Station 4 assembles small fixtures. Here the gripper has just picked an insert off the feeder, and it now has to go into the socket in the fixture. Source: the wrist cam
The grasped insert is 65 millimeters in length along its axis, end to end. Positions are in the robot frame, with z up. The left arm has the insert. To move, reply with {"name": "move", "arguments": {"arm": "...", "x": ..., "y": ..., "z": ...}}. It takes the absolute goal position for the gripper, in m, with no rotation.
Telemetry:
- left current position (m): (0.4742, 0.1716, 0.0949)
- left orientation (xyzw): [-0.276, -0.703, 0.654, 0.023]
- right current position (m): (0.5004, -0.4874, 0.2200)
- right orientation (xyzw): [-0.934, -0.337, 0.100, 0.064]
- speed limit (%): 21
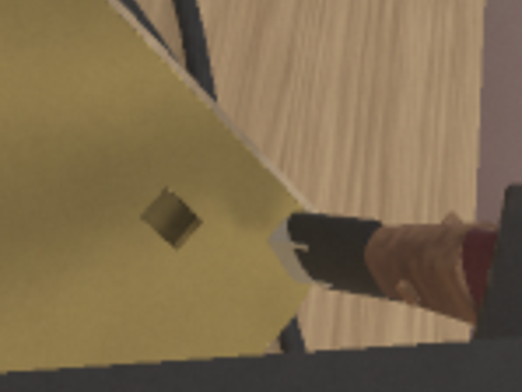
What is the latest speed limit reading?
21%
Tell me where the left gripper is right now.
(0.4742, 0.1716, 0.0949)
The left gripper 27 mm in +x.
{"name": "move", "arguments": {"arm": "left", "x": 0.5012, "y": 0.1716, "z": 0.0949}}
